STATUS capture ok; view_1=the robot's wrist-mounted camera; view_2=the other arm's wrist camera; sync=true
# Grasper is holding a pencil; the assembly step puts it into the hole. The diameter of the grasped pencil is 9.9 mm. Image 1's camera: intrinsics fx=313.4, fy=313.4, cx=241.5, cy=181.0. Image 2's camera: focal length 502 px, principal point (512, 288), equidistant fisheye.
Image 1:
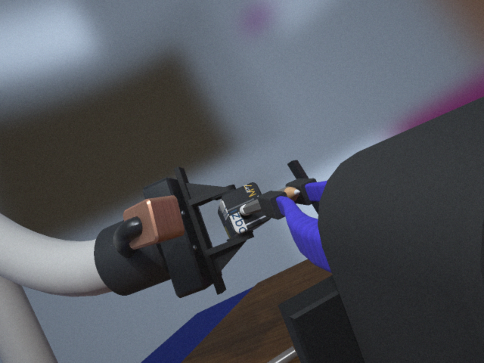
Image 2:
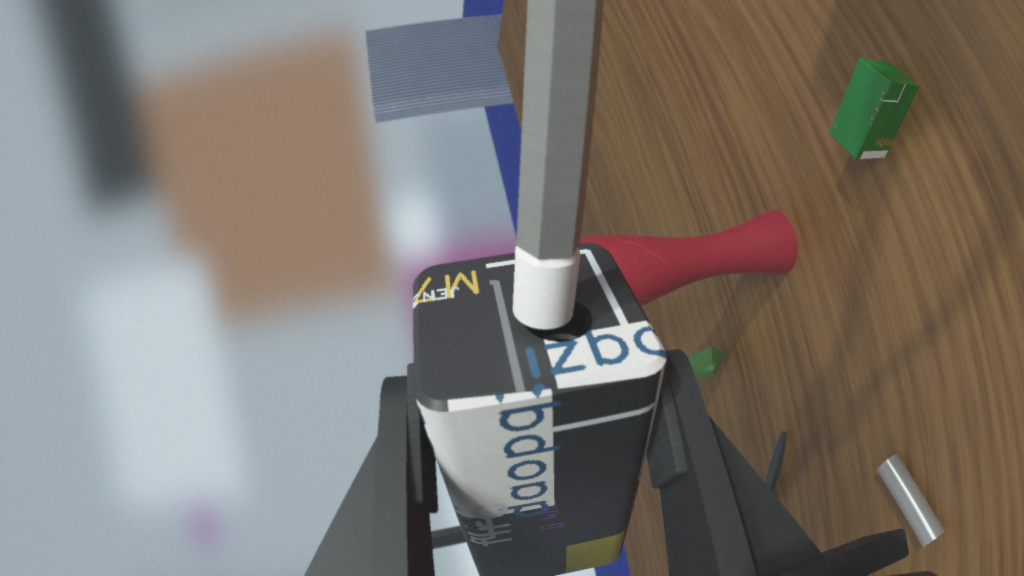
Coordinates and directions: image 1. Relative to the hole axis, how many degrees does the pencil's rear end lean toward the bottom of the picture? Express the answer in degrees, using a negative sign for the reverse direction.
5.2
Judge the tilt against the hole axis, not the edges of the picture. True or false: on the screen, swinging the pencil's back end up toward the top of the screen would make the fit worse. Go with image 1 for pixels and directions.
False
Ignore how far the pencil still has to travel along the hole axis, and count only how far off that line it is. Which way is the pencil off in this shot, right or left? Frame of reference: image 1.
It's off to the left.
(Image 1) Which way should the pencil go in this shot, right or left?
It should go right.
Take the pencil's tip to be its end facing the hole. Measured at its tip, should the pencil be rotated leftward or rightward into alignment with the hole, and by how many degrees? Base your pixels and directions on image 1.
Rightward, 4.9°
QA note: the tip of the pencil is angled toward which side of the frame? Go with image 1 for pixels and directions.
Left
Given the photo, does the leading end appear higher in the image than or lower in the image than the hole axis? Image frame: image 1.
higher
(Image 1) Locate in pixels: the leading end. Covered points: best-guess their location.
(244, 210)
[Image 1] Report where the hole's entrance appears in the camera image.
(245, 213)
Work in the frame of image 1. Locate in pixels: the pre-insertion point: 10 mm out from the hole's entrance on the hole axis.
(247, 211)
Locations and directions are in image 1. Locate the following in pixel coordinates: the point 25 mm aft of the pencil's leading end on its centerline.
(251, 208)
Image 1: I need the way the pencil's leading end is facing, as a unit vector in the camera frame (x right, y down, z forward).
[-0.20, 0.16, 0.97]
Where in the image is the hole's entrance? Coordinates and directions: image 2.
(560, 315)
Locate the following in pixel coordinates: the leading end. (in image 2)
(542, 315)
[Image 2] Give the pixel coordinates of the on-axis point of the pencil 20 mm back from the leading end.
(551, 204)
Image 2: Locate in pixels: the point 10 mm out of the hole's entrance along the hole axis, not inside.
(559, 267)
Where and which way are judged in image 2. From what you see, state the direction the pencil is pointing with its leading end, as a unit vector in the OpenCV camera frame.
[-0.04, 0.83, 0.56]
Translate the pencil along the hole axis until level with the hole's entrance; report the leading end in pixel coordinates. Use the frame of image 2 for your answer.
(542, 317)
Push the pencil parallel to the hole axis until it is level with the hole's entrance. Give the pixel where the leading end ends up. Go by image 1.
(244, 210)
